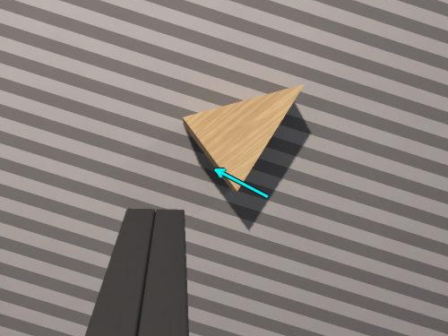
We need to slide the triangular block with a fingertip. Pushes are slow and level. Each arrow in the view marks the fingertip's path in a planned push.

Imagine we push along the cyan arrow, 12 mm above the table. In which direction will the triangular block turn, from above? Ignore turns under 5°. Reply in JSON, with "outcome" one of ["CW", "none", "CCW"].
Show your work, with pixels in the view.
The push goes from (266, 196) to (216, 169).
In the view, it goes mostly left.
The center of mass is at (238, 134).
The push's line passes below the center of mass.
Pushing left, below the center of mass, turns it clockwise.
Answer: {"outcome": "CW"}
